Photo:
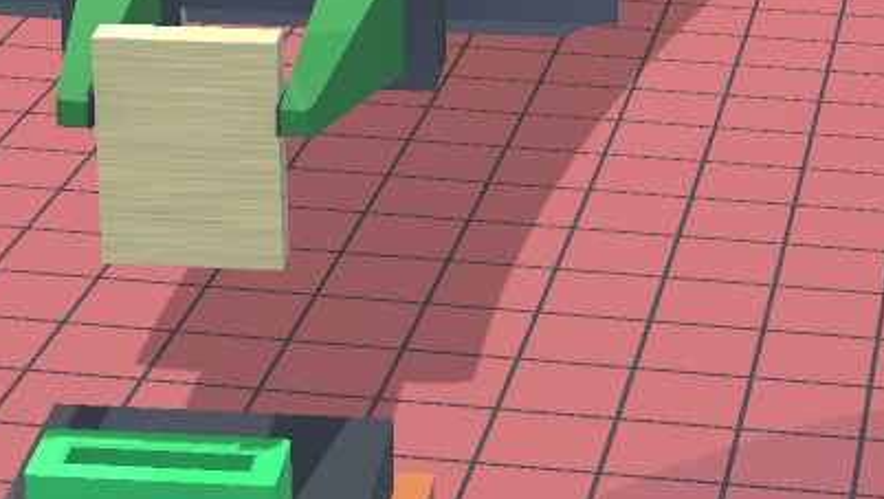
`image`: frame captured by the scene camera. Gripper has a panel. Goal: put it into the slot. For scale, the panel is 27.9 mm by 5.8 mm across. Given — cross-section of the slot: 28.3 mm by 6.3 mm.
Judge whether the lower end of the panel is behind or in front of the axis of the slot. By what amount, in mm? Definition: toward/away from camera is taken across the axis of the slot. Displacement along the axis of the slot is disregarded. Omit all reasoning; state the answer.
14.6 mm behind
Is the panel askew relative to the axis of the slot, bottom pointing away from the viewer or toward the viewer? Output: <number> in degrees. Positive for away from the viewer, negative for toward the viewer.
1
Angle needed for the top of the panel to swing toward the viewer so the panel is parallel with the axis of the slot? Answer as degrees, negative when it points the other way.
-1
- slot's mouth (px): (159, 456)
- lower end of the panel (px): (196, 260)
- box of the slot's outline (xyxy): [62, 443, 255, 470]
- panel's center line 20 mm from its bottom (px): (191, 139)
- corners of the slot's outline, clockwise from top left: (71, 443), (255, 451), (248, 470), (62, 461)
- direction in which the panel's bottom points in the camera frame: [-0.01, 0.94, 0.35]
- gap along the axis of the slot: 26.0 mm
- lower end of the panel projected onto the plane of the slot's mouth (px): (199, 413)
